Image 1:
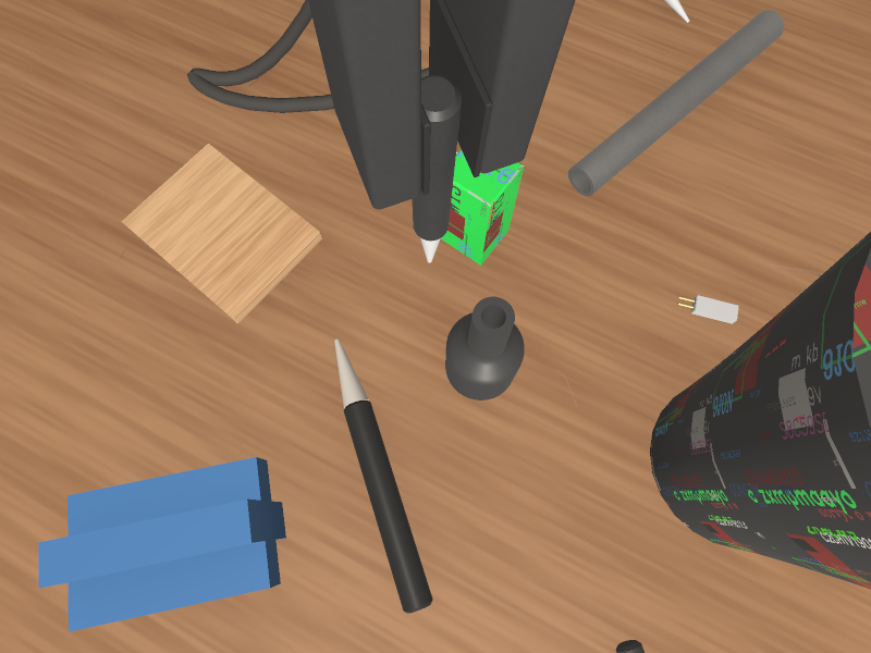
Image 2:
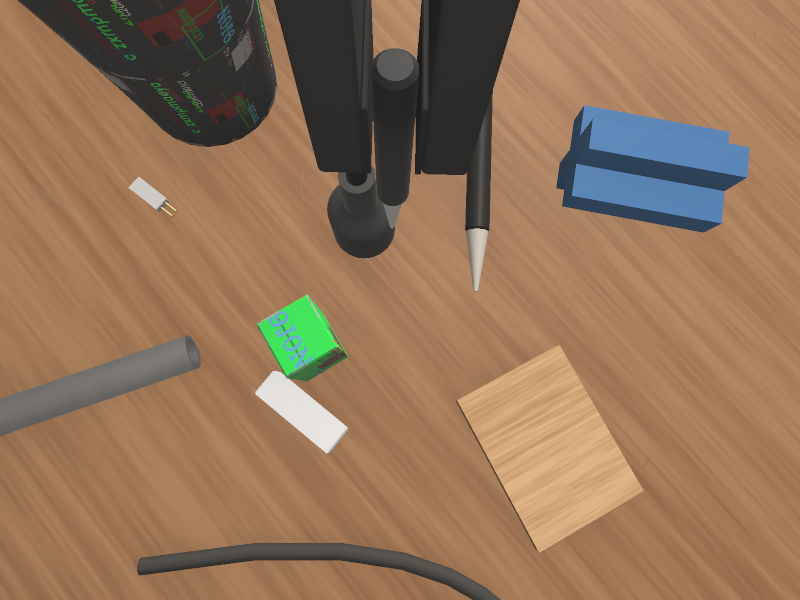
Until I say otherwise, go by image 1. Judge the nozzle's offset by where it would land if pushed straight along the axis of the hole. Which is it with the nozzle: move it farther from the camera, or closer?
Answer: Move it closer to the camera, 11.3 mm.

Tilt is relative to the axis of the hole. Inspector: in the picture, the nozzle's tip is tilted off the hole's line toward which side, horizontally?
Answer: Left

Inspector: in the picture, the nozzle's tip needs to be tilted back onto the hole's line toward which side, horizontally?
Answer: Right

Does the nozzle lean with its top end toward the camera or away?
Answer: toward

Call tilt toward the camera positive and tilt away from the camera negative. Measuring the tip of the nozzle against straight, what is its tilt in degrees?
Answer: -4°

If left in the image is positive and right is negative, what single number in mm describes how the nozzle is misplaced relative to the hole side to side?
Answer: +18.4 mm
